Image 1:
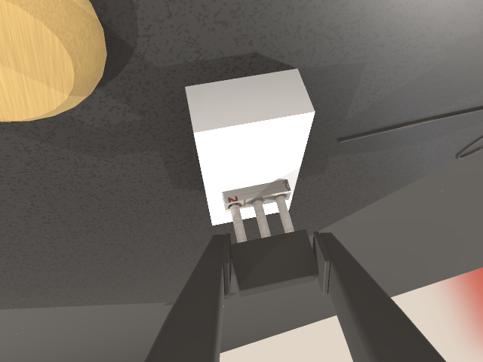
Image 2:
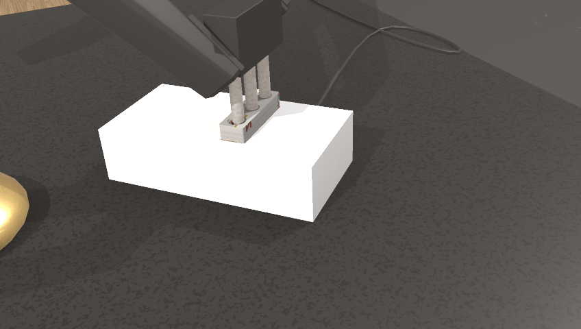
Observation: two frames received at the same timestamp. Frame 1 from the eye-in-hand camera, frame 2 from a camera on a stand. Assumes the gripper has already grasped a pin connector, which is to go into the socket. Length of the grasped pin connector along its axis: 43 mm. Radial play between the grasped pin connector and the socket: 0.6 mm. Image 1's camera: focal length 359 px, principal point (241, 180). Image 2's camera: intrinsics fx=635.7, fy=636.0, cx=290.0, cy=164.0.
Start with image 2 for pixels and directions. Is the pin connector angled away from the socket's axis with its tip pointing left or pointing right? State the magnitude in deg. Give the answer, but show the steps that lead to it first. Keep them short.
Tip at (252, 107)
30 mm back along its center line: (246, 35)
If it were straight, that would be at (246, 35)
The difference has a component of 0.0 px left
At about 2.67 px/mm, that's 0.0 / 2.67 = 0.0 mm
Its rear end leans asin(0.0 / 30) = 0° that way
=> 0 degrees

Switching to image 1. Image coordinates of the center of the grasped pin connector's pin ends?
(257, 202)

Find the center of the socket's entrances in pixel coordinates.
(257, 201)

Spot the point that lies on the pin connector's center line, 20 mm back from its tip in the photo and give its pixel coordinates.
(266, 238)

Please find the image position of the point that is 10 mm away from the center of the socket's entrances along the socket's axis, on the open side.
(262, 219)

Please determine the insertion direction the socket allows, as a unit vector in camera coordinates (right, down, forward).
[-0.21, -0.85, 0.47]

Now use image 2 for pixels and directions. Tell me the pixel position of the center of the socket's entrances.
(250, 107)

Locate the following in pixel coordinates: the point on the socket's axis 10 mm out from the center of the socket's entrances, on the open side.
(248, 84)

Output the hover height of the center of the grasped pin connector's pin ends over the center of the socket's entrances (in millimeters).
0.2

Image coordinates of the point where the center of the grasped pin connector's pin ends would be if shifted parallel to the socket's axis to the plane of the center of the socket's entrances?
(252, 108)

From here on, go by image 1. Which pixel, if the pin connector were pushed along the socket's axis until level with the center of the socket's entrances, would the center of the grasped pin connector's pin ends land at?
(257, 202)
